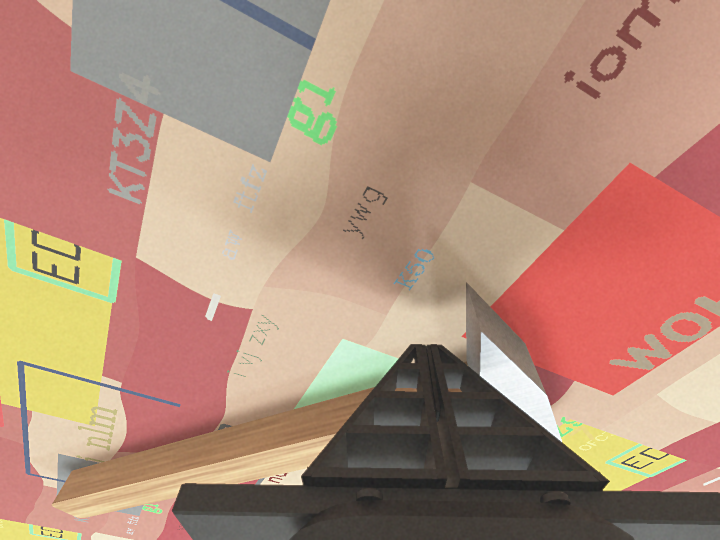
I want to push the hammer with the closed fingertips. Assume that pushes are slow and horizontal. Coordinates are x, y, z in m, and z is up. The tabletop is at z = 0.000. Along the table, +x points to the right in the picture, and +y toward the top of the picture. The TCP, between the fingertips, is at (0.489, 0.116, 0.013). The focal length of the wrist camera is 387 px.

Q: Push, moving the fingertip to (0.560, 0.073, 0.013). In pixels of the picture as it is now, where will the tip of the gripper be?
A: (605, 430)

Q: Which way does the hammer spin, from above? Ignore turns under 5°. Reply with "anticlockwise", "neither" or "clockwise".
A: clockwise
